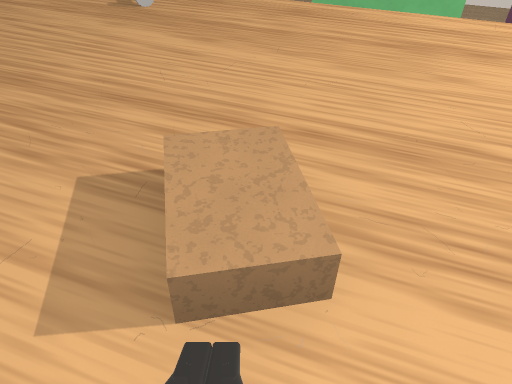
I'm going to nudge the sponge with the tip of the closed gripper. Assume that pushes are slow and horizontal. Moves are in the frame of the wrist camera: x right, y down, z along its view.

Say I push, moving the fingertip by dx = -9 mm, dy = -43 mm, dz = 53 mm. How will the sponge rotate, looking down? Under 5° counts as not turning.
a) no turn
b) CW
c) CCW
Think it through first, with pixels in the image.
The push goes from (212, 370) to (204, 211).
In the image, it goes mostly up.
The center of mass is at (236, 206). Projected to the push's height, it's at (236, 200).
The push's line passes left of the center of mass.
Pushing up, left of the center of mass, turns it clockwise.
Answer: b

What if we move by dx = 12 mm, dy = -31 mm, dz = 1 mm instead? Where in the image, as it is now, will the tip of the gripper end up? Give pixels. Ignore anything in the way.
(254, 261)

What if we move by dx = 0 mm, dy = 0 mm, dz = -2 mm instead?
(211, 373)
